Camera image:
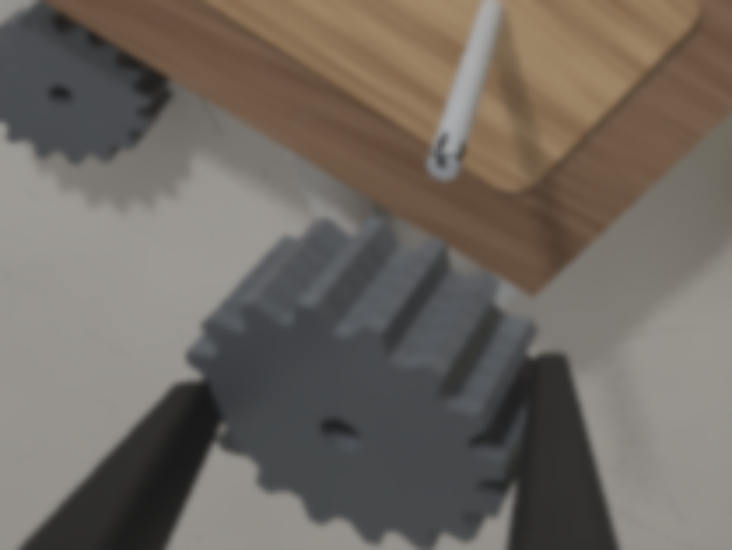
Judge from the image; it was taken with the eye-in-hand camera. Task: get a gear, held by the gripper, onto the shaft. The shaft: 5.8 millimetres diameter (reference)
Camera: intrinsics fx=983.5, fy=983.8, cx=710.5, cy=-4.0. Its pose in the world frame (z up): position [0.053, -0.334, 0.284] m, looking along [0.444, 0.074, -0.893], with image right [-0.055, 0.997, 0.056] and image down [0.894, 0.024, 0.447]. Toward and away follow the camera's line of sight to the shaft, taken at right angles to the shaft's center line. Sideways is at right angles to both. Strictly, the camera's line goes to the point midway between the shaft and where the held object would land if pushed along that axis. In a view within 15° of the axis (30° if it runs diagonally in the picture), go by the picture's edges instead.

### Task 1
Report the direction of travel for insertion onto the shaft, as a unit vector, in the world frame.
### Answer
[0.00, 0.00, -1.00]

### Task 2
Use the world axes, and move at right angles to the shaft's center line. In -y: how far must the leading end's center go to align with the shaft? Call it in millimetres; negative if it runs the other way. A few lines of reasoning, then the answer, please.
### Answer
Move right ≈ -2.1 mm, along [0.29, 0.96, 0.00]
Move away from the camera ≈ 1.5 mm, along [0.96, -0.29, 0.00]
y: -2.1 × 0.96 + 1.5 × -0.29 = -2.5 mm
So: 2.5

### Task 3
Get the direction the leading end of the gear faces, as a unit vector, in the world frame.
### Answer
[-0.05, 0.30, -0.95]

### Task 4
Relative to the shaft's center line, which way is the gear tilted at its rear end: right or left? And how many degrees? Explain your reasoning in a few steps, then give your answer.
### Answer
Leading end at (404, 341)
10 mm back along its center line: (365, 399)
If it were straight, that would be at (387, 399)
The difference has a component of 21.4 px left
At about 7.82 px/mm, that's 21.4 / 7.82 = 2.7 mm
Its rear end leans asin(2.7 / 10) = 16° that way, so its leading end points right
So: Left, 16°

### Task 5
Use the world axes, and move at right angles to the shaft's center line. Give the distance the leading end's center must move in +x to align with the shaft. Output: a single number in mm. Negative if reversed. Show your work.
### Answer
Move right ≈ -2.1 mm, along [0.29, 0.96, 0.00]
Move away from the camera ≈ 1.5 mm, along [0.96, -0.29, 0.00]
x: -2.1 × 0.29 + 1.5 × 0.96 = 0.8 mm
So: 0.8

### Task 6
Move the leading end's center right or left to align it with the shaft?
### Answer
Left

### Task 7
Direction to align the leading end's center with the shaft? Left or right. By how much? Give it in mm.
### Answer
Left, 2.1 mm

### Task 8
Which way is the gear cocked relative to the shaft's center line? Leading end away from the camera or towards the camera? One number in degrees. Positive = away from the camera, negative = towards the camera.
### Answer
-8

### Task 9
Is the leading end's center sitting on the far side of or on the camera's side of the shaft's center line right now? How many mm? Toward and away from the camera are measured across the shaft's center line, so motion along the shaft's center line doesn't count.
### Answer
Camera's side, 1.5 mm
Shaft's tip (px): (442, 168)
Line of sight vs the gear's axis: 56°
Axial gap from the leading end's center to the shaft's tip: 41.3 mm
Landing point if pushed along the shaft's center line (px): (456, 164)
